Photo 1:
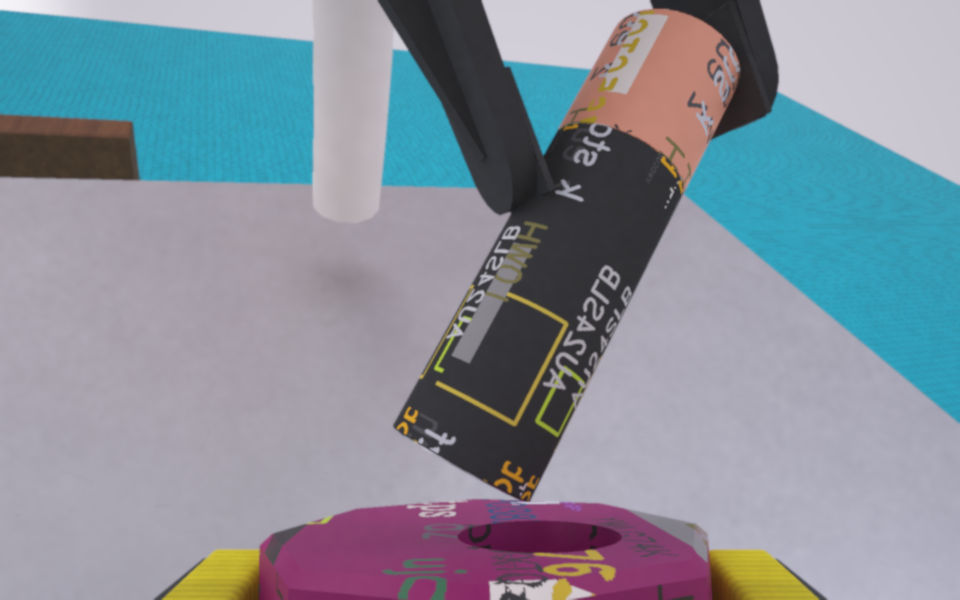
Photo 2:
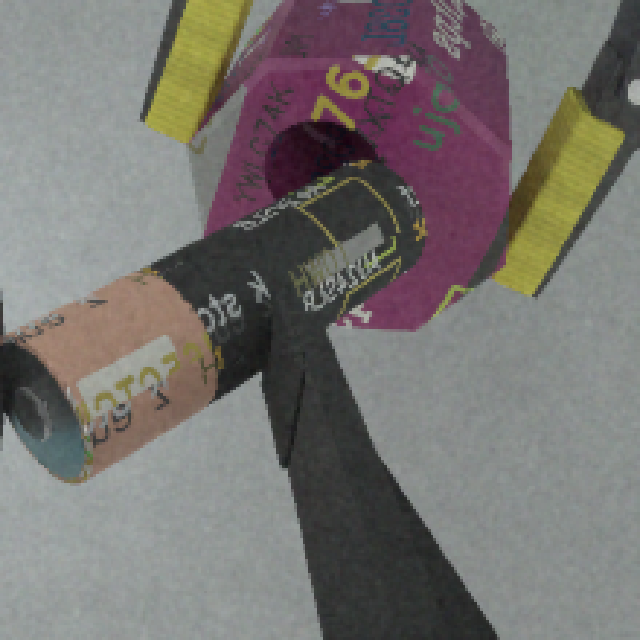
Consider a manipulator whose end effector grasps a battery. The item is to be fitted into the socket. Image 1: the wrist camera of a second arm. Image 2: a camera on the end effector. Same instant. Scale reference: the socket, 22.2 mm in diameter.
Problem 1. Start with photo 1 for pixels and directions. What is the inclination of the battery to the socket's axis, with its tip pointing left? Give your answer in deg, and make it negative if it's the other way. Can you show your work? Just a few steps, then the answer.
Tip at [459, 465]
50 mm back along its center line: [618, 163]
If it were straight, that would be at [456, 118]
The difference has a component of 162.4 px right
At about 6.71 px/mm, that's 162.4 / 6.71 = 24.2 mm
Its back end leans asin(24.2 / 50) = 29° that way, so its tip points left
Final answer: 29
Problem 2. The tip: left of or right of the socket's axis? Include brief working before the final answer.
Tip at [459, 465], socket at [538, 534]
Gap along the axis ≈ 9.5 mm
Pushed straight in, it lands at [459, 539]
Its miss has a component of 78.8 px left
Scale that way ≈ 7.43 px/mm
Offset = 78.8 / 7.43 = 10.6 mm
Final answer: left
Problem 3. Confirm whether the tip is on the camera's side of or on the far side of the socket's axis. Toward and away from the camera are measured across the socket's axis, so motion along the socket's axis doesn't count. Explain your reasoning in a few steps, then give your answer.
Photo 1: tip at [459, 465], socket at [538, 534]
Photo 2: tip at [375, 218], socket at [323, 174]
Let g be the gap along the axis, d the offset away from photo 1's camera, and s the offset to the right in photo 1
s ≈ -10.6 mm
In photo 1 it looks 8.8 mm out along the axis: 0.98 g + 0.18 d + 0.01 s = 8.8
In photo 2 it looks 4.3 mm out along the axis: 0.55 g + 0.83 d - 0.11 s = 4.3
Solving: g = 9.6 mm, d = -2.6 mm
Final answer: camera's side
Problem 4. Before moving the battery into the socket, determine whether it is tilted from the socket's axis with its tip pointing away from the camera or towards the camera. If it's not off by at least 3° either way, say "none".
towards
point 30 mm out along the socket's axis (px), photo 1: [532, 316]
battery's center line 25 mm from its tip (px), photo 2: [280, 275]
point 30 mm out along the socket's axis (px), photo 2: [288, 278]
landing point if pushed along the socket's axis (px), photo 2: [381, 188]
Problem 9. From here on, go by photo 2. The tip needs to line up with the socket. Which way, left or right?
left
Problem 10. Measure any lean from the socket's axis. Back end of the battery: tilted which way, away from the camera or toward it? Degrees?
Toward the camera, 2°
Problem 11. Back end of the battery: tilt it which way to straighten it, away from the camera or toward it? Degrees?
Away from the camera, 2°
